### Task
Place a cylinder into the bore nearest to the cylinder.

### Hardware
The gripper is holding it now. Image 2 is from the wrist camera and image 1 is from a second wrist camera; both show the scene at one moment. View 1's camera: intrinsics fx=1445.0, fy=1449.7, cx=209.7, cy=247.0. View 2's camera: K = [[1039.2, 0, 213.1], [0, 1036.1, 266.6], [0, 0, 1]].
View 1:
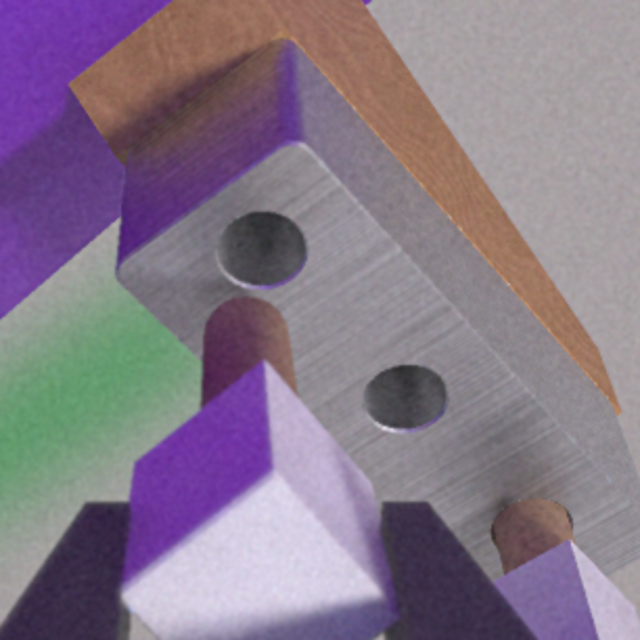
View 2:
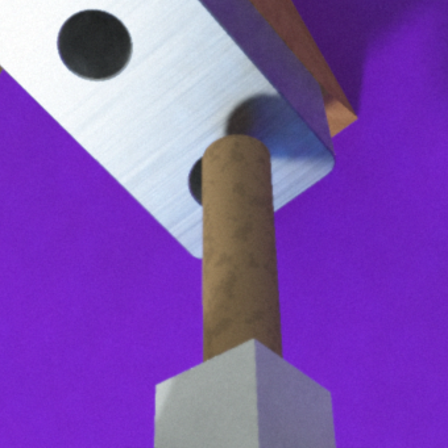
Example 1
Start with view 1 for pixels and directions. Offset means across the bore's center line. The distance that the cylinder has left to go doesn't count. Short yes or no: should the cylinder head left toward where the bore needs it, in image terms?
No
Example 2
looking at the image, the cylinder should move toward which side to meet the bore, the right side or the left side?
the right side
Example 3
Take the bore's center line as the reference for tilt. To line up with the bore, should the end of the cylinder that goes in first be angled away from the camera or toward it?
toward
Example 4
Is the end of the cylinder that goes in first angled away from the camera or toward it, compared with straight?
away
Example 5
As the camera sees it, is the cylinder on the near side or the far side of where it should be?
the far side
